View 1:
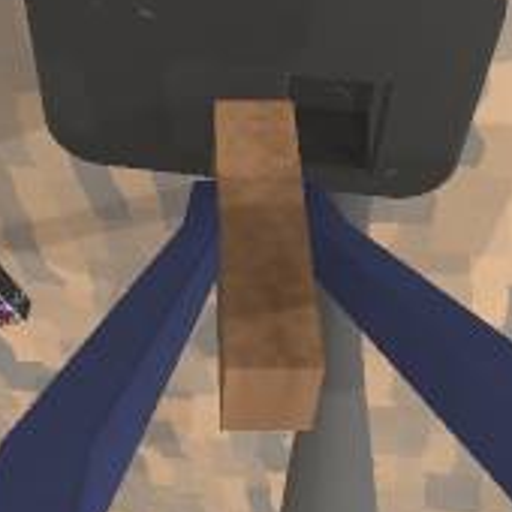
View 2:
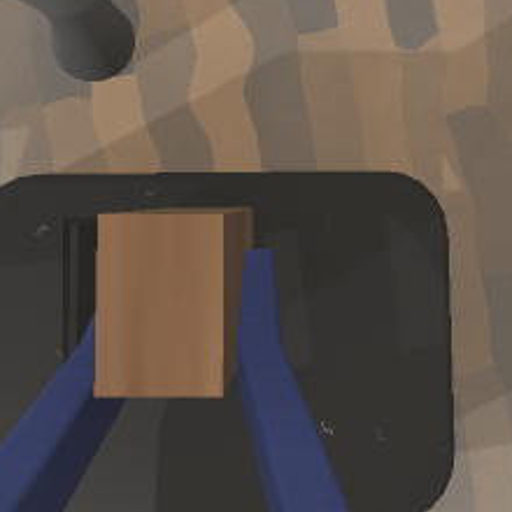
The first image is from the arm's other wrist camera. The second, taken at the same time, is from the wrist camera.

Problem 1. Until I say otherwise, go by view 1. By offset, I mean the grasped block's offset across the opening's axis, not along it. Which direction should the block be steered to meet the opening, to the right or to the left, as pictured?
It should be steered to the right.
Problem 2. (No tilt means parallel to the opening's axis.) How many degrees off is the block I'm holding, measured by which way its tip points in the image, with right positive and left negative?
-9°
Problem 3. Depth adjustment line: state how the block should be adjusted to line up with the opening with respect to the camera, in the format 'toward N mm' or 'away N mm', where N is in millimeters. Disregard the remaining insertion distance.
toward 3.8 mm
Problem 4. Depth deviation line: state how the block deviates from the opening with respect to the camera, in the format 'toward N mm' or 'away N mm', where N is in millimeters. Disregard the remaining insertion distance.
away 3.8 mm
